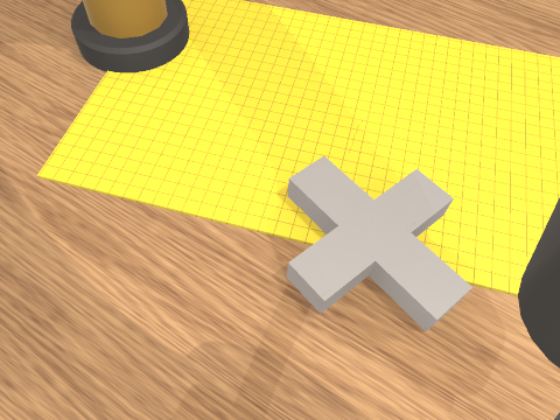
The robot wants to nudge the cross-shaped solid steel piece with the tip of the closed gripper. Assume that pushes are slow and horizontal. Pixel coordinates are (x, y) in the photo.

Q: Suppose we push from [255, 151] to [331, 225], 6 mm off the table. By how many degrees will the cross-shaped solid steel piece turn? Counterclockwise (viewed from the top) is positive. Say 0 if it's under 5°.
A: 10
